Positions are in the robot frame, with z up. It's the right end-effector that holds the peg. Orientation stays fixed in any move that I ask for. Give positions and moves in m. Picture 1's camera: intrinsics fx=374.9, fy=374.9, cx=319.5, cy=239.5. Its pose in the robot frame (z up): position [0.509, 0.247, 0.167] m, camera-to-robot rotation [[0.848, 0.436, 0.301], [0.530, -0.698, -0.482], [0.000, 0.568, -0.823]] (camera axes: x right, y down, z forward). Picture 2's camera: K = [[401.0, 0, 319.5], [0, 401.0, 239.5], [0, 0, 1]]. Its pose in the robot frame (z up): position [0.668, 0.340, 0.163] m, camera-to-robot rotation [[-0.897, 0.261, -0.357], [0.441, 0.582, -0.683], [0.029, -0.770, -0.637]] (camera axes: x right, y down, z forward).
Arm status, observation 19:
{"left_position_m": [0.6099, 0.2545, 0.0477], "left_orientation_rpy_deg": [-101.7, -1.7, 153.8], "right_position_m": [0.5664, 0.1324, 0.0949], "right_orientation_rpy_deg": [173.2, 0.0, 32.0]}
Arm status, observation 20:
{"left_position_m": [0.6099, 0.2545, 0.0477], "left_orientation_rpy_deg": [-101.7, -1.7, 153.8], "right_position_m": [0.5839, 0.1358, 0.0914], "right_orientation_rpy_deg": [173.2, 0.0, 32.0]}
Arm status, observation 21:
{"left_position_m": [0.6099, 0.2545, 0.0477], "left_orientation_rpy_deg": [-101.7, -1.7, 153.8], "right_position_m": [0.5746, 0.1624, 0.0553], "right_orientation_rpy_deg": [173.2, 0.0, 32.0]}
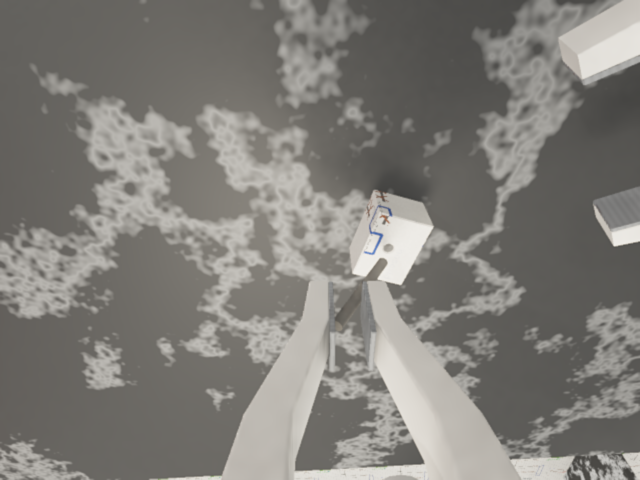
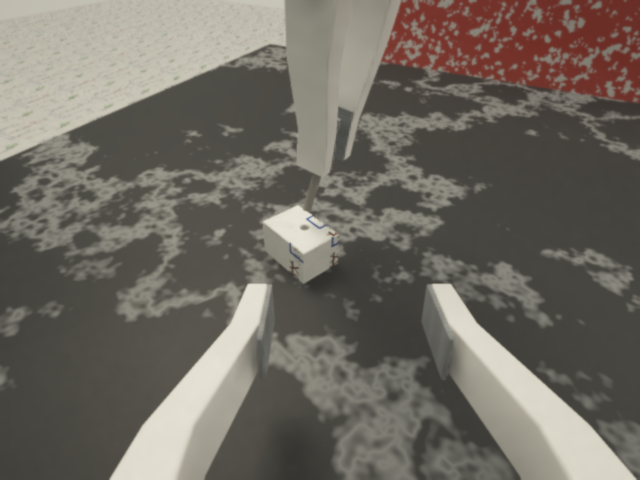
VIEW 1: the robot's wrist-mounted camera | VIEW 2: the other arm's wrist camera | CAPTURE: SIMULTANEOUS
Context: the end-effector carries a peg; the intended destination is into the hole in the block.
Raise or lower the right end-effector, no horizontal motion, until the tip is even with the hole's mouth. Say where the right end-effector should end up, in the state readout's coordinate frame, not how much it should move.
[0.5746, 0.1624, 0.0467]
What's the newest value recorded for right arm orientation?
[173.2, 0.0, 32.0]
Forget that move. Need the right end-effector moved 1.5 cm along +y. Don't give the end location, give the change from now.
[0.0000, 0.0150, 0.0000]
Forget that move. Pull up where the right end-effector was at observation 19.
[0.5664, 0.1324, 0.0949]
